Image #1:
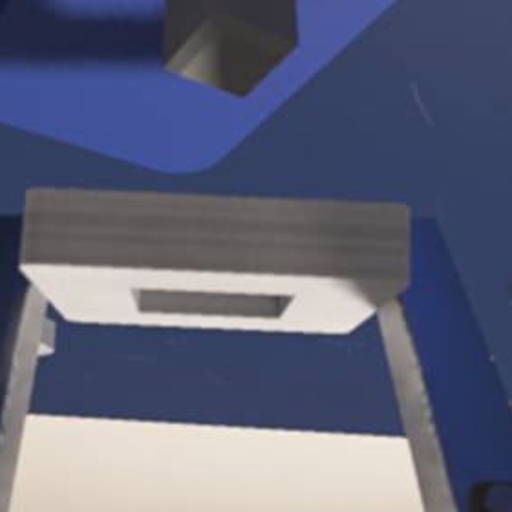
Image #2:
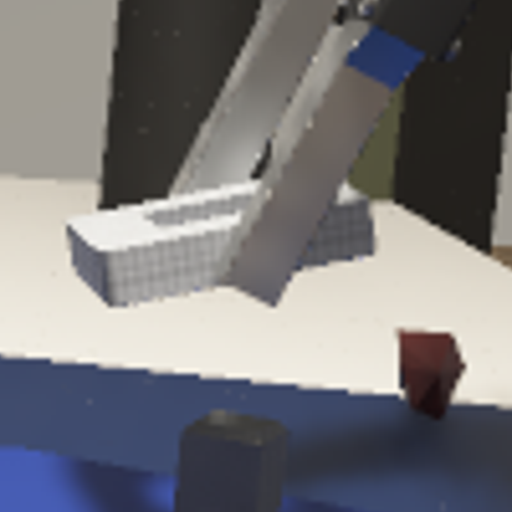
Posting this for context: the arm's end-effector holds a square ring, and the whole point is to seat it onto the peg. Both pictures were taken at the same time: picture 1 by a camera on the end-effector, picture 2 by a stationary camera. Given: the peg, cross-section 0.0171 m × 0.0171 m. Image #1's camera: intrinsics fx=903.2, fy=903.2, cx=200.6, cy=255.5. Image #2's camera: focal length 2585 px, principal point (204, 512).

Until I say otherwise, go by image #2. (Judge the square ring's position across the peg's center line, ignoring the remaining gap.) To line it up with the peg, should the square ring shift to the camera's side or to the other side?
the camera's side

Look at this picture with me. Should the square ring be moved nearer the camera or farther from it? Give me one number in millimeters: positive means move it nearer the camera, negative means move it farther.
+2.0 mm

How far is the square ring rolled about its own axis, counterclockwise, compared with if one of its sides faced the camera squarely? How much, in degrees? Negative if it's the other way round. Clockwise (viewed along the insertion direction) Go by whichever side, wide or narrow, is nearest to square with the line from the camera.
9

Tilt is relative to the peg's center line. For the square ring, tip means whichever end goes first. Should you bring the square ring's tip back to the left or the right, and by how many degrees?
The left, 15°

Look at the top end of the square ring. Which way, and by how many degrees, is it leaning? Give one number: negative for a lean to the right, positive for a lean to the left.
+15°

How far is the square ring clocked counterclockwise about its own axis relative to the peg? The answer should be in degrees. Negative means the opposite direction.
30

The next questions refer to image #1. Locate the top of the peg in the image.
(230, 66)

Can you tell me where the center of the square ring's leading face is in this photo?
(213, 239)

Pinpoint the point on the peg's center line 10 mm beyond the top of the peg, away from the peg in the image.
(232, 113)

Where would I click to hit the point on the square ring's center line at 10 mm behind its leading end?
(210, 299)

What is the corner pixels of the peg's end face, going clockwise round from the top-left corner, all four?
(218, 30), (283, 57), (241, 97), (179, 74)

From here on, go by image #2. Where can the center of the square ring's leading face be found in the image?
(220, 263)

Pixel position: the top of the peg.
(236, 420)

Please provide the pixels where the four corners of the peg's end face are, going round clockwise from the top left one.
(194, 421), (216, 409), (277, 420), (257, 432)

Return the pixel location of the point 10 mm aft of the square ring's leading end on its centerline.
(211, 213)

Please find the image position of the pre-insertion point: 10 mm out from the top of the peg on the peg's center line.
(241, 371)

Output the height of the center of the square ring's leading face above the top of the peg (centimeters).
3.09 cm

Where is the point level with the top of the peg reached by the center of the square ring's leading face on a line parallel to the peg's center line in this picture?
(205, 415)

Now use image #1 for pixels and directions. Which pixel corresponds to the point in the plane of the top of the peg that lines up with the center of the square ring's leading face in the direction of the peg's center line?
(210, 86)

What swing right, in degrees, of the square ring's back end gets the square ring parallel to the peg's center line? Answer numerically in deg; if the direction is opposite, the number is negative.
4
